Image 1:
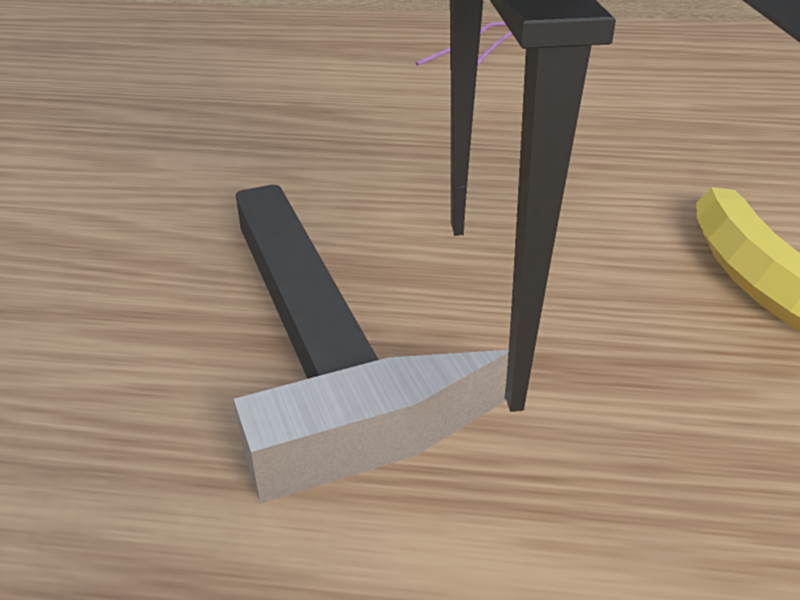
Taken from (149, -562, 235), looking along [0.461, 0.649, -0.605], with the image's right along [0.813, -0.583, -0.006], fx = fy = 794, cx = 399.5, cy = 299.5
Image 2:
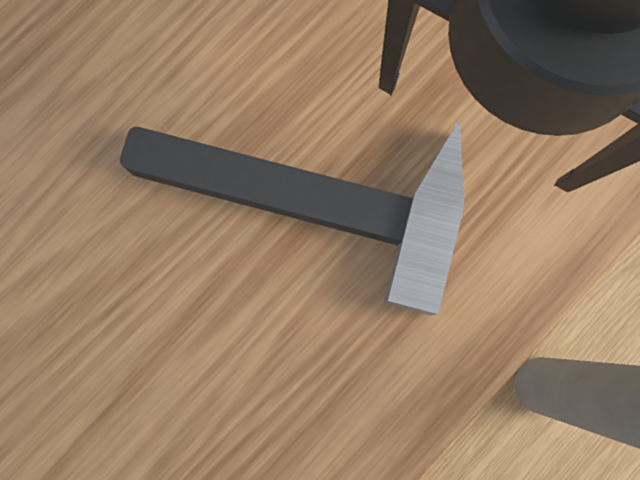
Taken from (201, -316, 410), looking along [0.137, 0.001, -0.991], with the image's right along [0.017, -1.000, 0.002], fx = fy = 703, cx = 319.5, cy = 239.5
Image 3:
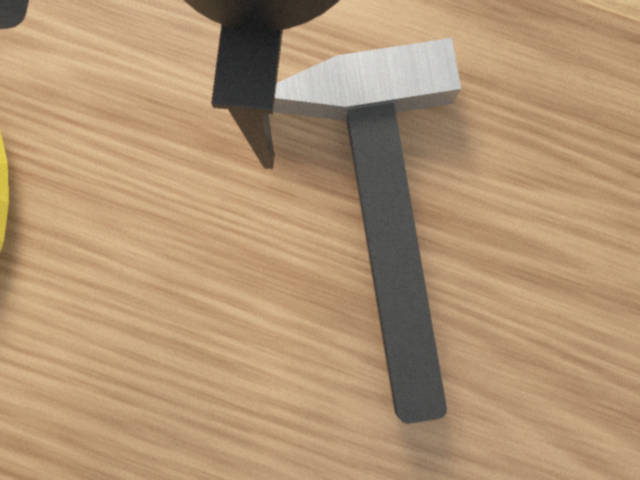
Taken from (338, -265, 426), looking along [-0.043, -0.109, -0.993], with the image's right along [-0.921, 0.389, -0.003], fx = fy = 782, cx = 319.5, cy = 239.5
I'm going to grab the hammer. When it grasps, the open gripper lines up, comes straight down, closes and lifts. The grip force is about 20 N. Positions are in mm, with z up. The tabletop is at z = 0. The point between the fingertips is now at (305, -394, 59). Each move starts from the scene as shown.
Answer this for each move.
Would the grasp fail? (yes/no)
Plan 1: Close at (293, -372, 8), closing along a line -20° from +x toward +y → no
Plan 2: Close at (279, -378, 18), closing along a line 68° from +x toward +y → no
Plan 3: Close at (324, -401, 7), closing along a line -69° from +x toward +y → yes
